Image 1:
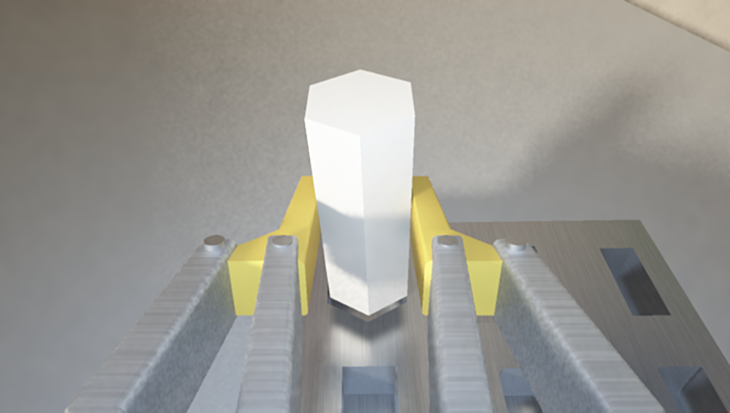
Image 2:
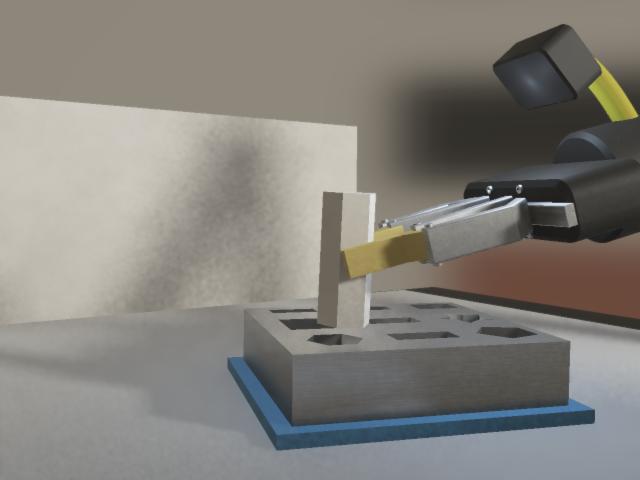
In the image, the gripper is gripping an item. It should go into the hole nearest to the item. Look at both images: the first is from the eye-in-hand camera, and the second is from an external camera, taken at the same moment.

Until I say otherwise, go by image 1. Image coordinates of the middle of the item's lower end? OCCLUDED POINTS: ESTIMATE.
[368, 278]
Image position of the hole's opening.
[366, 283]
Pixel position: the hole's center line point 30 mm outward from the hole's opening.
[367, 226]
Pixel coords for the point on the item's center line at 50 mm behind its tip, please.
[363, 168]
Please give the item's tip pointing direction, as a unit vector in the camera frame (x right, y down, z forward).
[0.03, 0.72, 0.70]
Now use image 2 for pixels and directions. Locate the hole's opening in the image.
[335, 339]
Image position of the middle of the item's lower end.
[343, 323]
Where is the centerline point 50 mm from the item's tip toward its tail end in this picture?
[347, 232]
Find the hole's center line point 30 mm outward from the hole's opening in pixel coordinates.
[336, 285]
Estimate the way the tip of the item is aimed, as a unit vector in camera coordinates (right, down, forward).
[-0.04, 1.00, 0.08]
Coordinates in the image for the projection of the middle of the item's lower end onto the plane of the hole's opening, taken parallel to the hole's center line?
[343, 338]
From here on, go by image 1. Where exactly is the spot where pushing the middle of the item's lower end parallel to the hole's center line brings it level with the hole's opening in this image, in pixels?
[368, 294]
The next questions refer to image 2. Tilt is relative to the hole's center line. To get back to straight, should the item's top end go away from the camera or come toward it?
Away
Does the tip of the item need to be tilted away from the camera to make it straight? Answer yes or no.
no
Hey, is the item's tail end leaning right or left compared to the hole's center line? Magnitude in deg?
right, 2°
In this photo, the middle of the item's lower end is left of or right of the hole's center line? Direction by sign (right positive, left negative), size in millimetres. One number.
+4.3
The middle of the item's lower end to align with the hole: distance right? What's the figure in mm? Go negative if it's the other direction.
-4.3
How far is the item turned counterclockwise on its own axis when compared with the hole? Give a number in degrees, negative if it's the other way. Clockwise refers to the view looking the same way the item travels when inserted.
-1
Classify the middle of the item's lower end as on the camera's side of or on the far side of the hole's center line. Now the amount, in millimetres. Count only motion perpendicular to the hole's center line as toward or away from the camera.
far side, 1.8 mm
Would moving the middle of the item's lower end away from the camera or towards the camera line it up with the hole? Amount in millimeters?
towards, 1.8 mm
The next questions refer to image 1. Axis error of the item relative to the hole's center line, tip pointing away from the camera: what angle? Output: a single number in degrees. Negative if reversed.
+1
